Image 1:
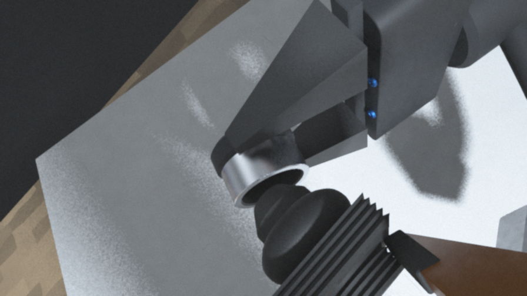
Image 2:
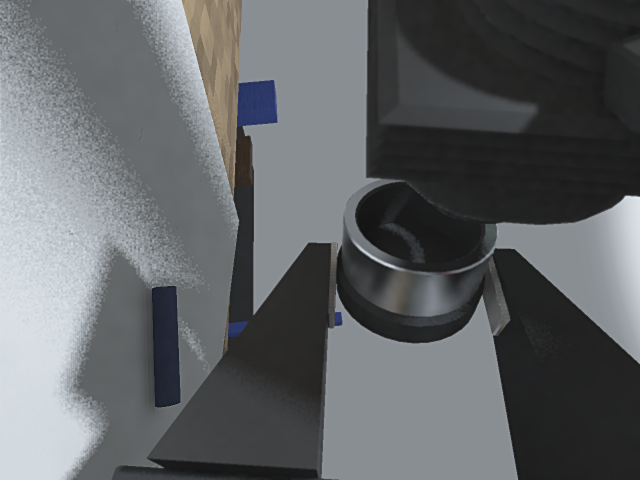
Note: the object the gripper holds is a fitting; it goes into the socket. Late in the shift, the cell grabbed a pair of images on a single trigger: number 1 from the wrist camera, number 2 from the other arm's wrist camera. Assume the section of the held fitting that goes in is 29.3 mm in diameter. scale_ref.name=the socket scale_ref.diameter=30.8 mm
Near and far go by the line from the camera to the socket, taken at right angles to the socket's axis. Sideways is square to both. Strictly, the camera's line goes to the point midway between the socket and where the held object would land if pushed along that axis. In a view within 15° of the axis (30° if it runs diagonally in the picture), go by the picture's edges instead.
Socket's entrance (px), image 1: [272, 188]
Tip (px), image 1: [268, 199]
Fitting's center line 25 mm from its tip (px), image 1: [311, 239]
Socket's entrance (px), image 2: [418, 217]
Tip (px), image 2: [460, 189]
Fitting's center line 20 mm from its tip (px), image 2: [496, 133]
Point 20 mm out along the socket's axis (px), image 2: [433, 147]
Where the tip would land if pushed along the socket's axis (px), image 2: [454, 210]
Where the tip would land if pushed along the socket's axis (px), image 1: [262, 186]
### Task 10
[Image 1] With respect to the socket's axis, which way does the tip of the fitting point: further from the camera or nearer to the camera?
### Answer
Further
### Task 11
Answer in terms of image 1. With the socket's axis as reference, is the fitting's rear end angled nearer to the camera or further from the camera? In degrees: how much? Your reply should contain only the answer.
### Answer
Nearer, 7 degrees
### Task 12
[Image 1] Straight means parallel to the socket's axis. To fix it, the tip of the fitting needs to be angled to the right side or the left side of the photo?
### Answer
It needs to be angled to the right side.
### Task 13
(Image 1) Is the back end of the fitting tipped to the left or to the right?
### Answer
right
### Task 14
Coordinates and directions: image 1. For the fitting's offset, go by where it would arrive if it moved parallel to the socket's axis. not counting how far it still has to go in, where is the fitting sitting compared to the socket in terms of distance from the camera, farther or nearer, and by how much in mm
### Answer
nearer, 9.0 mm
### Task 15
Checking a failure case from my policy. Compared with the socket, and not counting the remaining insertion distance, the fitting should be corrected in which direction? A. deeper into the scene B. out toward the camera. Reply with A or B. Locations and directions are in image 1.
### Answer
A
